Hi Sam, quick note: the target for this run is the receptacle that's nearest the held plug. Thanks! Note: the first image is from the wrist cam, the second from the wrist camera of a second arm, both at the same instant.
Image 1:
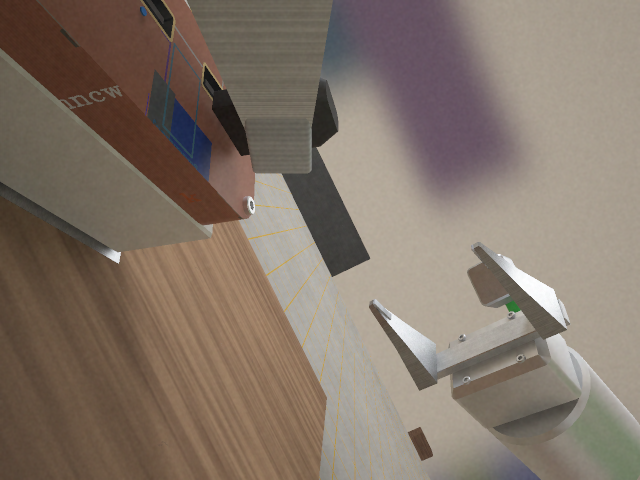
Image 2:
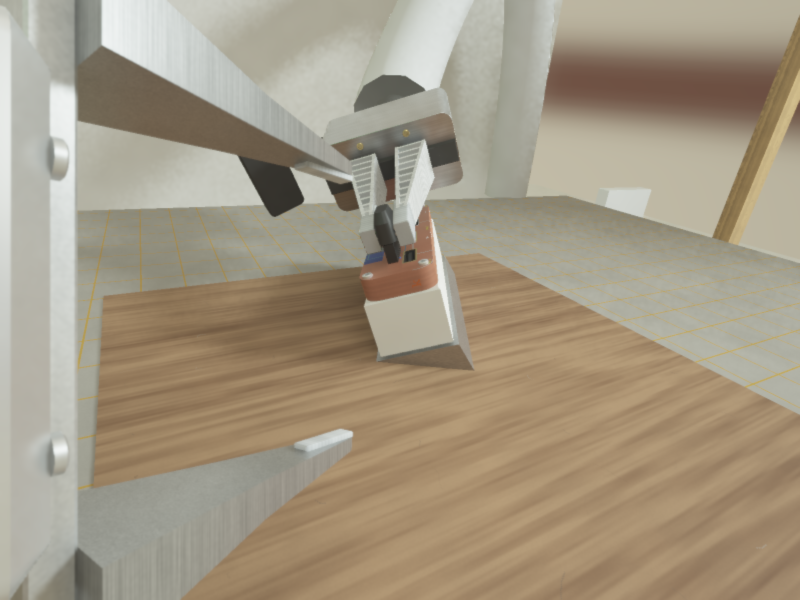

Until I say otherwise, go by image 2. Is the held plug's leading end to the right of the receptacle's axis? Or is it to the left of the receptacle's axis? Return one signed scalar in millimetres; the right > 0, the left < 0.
-8.8

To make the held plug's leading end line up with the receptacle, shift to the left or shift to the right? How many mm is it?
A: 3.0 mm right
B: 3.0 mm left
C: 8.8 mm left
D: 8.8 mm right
D

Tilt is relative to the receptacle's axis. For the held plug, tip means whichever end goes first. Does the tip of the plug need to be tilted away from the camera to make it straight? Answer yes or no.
no

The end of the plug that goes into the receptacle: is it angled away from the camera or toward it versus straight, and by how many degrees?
Away from the camera, 2°

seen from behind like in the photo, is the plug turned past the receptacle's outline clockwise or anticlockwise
clockwise

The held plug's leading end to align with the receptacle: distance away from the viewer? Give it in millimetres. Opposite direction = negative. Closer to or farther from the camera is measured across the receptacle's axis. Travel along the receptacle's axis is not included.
+0.1

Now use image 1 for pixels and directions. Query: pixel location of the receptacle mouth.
(221, 100)

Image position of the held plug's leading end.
(227, 125)

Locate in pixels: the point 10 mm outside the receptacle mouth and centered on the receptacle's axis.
(253, 93)

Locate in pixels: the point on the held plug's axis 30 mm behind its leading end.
(330, 107)

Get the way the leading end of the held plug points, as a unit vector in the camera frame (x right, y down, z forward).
[-0.97, 0.12, 0.22]

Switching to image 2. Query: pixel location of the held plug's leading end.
(394, 256)

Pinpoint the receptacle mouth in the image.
(409, 255)

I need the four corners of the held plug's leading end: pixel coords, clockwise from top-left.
(391, 251), (401, 249), (398, 262), (388, 264)

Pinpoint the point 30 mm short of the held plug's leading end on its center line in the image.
(381, 209)

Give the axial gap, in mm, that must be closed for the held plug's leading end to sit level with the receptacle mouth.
2.0 mm

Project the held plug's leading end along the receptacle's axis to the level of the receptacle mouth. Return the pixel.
(395, 259)

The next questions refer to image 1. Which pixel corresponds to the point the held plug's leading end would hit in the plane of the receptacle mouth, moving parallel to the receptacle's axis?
(221, 126)
